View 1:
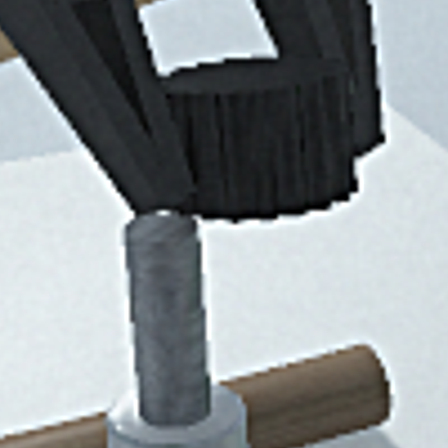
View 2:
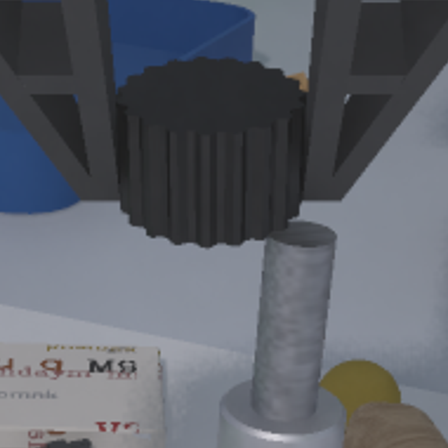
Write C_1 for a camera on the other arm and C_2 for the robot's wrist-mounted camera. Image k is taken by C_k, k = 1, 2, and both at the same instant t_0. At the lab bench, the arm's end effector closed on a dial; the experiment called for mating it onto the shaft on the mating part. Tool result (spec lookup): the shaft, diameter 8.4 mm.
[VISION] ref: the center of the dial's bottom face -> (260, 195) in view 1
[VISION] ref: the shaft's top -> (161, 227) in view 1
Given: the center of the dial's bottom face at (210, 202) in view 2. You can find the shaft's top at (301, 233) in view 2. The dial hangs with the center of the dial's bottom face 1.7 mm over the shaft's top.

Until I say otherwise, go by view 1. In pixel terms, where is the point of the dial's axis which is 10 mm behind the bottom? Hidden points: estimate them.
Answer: (253, 107)
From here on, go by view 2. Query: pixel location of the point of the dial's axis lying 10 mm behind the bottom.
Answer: (210, 124)
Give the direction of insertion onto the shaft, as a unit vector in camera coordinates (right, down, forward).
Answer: [-0.06, 0.86, 0.50]
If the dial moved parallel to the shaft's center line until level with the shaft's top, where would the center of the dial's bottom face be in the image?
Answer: (210, 216)
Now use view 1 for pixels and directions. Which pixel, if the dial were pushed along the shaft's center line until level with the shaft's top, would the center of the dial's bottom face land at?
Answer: (261, 210)
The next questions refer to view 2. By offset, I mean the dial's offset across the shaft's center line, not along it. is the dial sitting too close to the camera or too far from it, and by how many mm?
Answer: too far from the camera, 3.2 mm
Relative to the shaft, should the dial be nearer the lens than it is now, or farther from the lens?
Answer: Nearer
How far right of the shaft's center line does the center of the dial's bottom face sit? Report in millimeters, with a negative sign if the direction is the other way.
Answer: -11.0
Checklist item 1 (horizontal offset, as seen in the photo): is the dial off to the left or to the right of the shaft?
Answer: Left
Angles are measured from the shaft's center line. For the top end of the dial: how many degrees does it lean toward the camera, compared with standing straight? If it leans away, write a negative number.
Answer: +8°
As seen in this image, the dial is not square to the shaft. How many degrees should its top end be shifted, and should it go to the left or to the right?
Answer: 3 degrees, to the right
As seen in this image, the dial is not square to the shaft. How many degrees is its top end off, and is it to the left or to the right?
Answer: 3 degrees, to the left
